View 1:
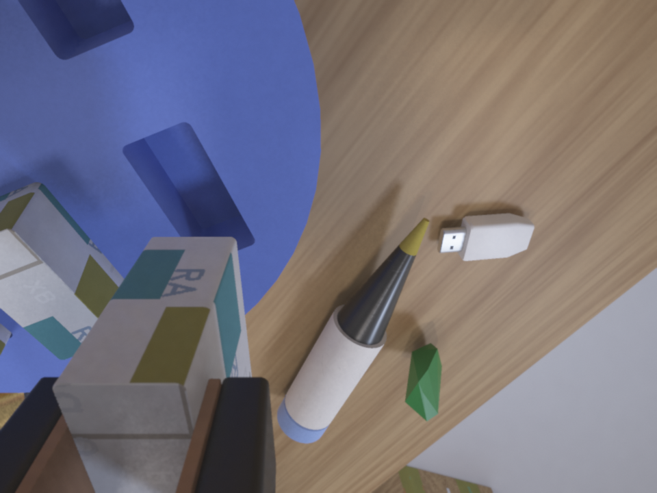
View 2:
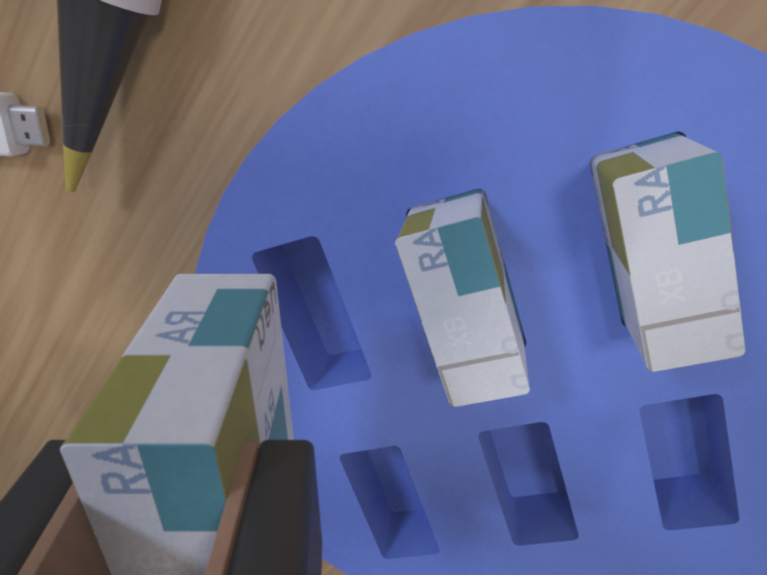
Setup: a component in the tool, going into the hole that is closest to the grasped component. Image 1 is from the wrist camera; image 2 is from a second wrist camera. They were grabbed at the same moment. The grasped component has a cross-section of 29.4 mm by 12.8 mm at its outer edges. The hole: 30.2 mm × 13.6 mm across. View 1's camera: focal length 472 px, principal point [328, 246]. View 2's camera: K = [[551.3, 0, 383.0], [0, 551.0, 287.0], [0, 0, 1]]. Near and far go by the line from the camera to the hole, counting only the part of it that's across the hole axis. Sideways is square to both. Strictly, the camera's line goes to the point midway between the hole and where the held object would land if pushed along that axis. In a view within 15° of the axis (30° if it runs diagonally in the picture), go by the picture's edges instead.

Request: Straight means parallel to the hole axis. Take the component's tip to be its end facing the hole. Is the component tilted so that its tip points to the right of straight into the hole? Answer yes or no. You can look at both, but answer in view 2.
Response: no

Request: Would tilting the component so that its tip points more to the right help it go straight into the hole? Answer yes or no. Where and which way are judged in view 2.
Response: yes

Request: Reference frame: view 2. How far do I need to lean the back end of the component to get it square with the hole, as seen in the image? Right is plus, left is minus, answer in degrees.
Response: -12°

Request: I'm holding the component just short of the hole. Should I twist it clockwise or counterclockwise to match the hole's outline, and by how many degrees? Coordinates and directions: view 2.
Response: Counterclockwise, 19 degrees.

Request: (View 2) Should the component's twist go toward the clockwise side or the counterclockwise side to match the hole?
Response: counterclockwise

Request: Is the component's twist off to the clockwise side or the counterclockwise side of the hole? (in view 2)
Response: clockwise

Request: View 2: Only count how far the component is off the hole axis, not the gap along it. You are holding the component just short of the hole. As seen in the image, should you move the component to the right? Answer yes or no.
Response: Yes

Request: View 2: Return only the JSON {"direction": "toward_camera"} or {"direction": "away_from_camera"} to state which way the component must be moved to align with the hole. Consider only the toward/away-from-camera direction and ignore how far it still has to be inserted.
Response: {"direction": "away_from_camera"}
